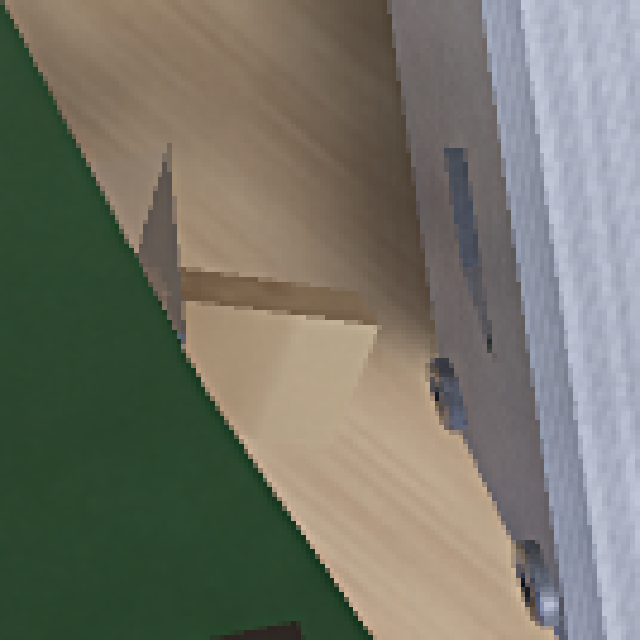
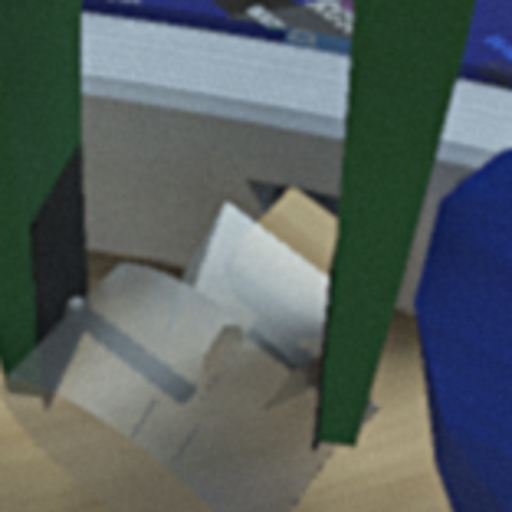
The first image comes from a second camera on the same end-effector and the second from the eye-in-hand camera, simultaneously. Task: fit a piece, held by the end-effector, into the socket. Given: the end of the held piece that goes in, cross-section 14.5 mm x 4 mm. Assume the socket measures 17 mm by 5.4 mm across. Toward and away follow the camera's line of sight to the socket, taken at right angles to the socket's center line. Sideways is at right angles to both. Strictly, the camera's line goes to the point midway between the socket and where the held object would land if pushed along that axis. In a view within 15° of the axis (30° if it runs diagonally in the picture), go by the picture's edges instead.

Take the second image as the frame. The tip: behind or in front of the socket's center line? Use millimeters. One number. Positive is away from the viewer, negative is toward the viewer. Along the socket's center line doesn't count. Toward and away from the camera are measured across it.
-4
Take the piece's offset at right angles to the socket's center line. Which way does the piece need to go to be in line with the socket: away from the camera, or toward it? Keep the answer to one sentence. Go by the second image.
It needs to go away from the camera.
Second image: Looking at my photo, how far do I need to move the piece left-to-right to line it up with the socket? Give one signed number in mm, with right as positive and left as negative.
-4 mm
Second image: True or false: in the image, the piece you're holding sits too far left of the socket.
False
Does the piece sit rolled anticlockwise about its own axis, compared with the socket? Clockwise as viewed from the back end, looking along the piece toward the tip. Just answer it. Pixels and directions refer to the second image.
no
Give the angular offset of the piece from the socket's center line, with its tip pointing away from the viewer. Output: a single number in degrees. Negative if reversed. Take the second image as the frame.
-6
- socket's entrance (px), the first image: x=466, y=232
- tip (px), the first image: x=350, y=359
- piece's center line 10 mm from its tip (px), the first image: x=212, y=341
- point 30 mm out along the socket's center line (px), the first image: x=65, y=310
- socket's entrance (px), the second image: x=305, y=207
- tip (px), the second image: x=333, y=231
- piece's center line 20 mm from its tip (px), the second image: x=258, y=318
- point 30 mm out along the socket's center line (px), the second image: x=264, y=339
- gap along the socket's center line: 11 mm
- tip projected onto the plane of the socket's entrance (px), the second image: x=344, y=189
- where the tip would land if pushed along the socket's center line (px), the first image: x=495, y=330
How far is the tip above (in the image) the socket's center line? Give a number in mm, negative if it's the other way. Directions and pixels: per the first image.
-6
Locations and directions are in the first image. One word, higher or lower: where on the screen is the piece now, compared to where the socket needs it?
lower
